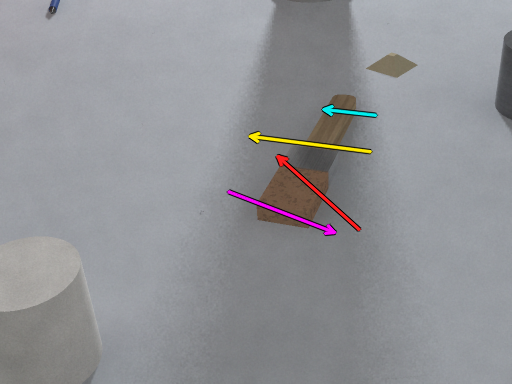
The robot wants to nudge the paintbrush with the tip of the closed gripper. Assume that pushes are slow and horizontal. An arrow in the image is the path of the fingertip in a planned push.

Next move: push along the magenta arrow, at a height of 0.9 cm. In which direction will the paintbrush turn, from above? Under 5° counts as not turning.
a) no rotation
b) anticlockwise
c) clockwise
b
